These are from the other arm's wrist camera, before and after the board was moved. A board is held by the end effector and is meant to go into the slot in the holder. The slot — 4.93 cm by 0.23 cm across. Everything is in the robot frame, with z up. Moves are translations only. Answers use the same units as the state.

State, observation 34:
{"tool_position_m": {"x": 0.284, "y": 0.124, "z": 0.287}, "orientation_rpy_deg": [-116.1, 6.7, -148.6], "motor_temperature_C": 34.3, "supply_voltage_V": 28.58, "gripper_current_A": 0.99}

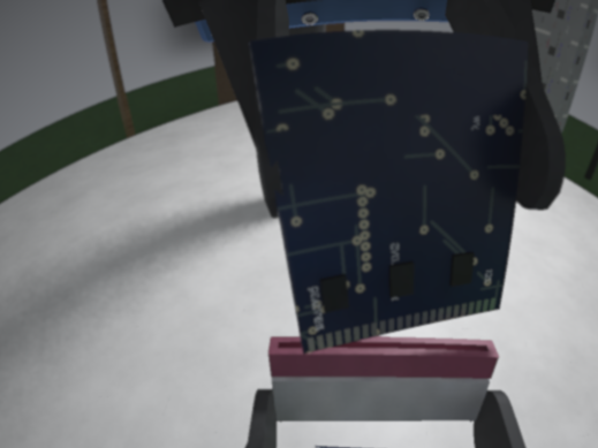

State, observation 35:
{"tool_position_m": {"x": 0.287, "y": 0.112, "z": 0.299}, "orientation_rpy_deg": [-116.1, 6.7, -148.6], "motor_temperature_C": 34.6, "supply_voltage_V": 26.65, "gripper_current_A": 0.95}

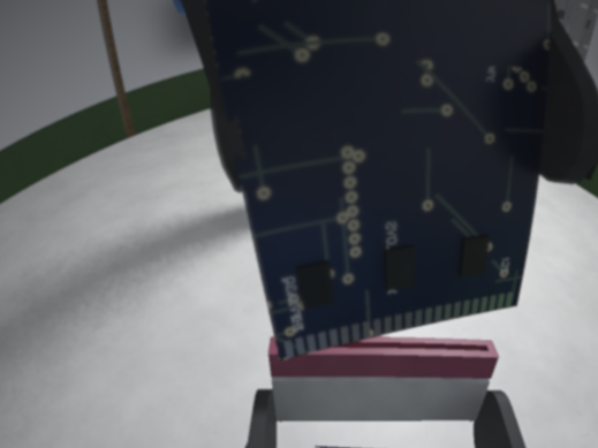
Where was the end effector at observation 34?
{"x": 0.284, "y": 0.124, "z": 0.287}
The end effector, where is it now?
{"x": 0.287, "y": 0.112, "z": 0.299}
